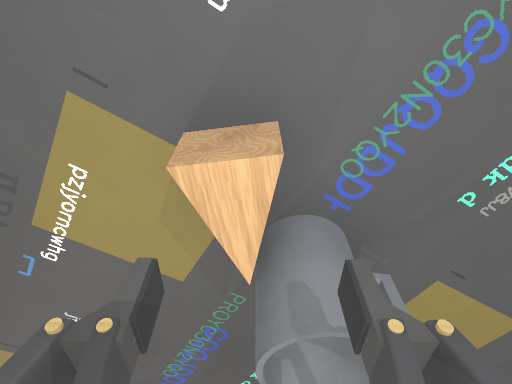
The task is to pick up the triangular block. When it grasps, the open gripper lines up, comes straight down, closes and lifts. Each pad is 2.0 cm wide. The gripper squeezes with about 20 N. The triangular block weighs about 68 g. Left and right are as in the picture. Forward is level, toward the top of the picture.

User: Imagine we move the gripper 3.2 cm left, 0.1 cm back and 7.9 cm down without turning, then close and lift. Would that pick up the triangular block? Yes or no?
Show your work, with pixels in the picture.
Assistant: Open fingertips: [141, 177] and [258, 178]
Their height above the table: 1.0 cm
Way in: a finger hits the triangular block at [262, 195].
Answer: No

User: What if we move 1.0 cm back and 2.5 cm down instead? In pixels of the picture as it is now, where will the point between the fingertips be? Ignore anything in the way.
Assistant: [251, 249]

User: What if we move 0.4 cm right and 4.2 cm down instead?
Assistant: [259, 213]
